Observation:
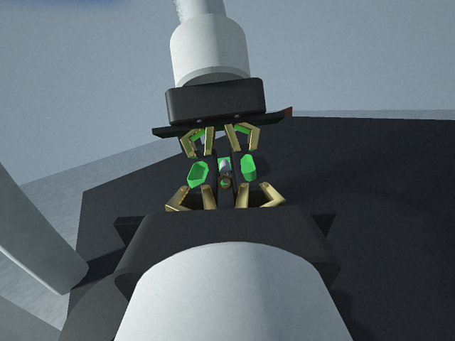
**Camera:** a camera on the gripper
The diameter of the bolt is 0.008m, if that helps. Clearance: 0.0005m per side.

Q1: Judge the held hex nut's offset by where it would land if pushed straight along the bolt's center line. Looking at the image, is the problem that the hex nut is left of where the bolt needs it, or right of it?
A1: It's left of it.
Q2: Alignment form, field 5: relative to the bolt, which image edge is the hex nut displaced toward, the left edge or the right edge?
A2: Left edge
